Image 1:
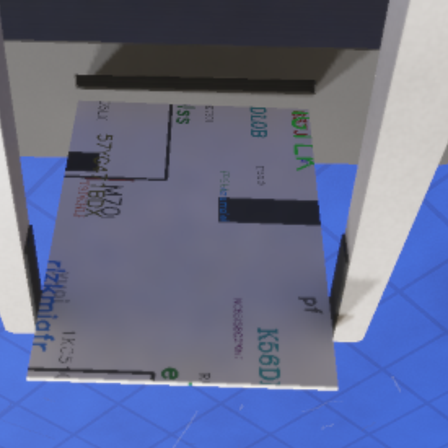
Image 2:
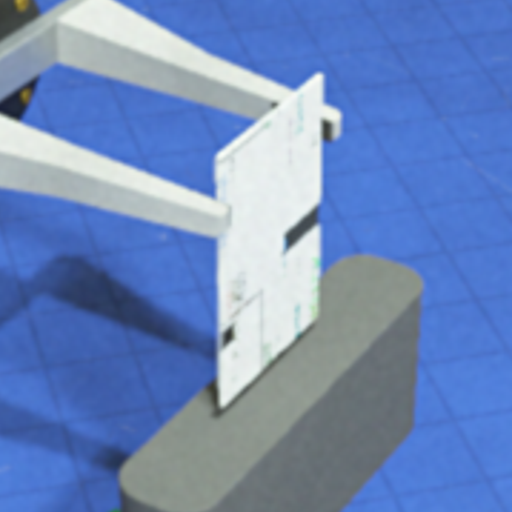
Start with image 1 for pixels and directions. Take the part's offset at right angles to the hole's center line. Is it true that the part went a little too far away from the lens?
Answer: Yes

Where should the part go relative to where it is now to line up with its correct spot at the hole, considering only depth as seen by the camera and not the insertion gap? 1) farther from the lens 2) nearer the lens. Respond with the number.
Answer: 2
